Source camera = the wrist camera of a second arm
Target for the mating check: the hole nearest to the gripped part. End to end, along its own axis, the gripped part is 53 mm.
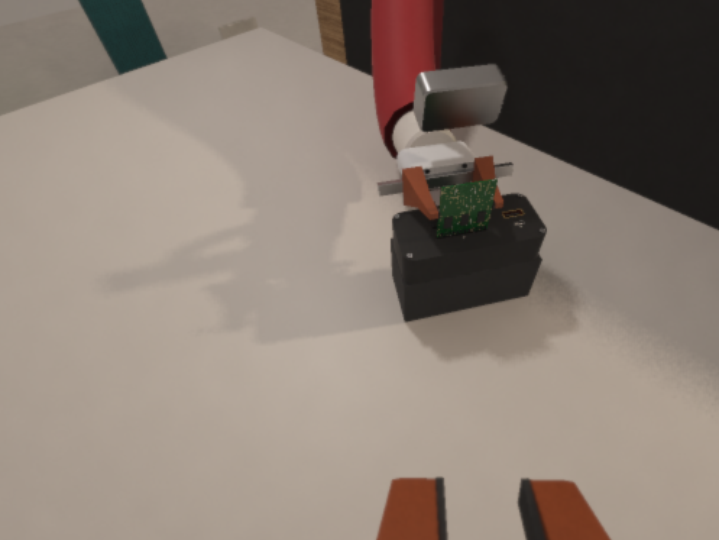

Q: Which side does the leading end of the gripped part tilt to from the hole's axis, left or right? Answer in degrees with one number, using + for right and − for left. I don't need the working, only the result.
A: 0
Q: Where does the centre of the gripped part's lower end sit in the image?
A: [462, 232]
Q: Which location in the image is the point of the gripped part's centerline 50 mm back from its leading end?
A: [469, 186]
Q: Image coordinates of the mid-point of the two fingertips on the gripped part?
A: [467, 210]
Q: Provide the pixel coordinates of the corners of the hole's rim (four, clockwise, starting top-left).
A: [436, 237], [486, 228], [487, 229], [437, 238]
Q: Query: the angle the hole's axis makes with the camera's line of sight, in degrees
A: 43 deg
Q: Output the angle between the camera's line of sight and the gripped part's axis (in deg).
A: 44 deg
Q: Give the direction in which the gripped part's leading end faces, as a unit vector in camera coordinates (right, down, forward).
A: [-0.01, 0.67, 0.74]
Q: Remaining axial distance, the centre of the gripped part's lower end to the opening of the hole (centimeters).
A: 0.15 cm
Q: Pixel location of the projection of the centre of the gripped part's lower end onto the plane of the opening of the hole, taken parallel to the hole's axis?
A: [462, 233]
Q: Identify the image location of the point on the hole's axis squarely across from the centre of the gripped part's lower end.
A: [462, 232]
